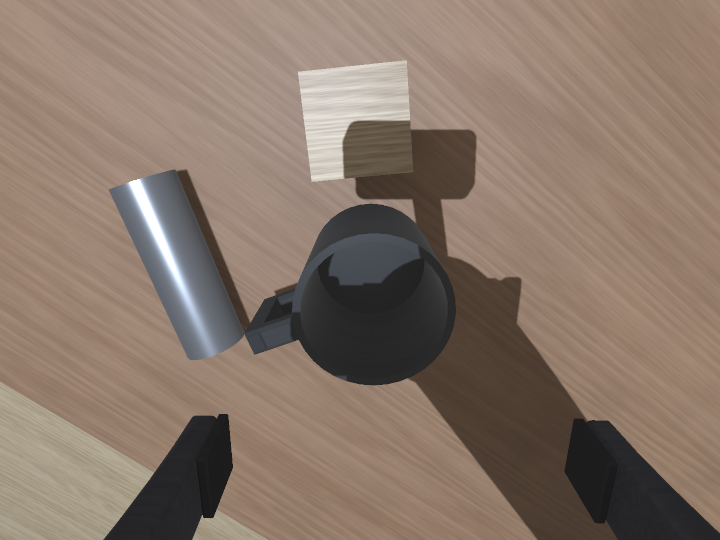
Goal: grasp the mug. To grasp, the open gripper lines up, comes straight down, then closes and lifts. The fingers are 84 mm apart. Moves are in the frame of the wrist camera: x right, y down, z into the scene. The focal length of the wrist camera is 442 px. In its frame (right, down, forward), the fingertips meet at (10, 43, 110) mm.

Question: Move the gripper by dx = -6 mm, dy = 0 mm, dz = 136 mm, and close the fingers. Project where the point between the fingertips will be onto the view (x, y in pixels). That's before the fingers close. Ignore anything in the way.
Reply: (366, 348)

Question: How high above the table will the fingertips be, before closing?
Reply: 34 mm

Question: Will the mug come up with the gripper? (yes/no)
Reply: no

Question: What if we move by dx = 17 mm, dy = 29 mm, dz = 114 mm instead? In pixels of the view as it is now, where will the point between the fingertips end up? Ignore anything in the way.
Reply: (412, 412)

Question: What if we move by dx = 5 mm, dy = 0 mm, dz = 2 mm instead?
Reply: (418, 438)

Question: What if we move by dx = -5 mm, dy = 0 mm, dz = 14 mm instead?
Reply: (378, 422)

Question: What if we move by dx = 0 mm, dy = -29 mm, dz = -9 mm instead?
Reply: (402, 330)
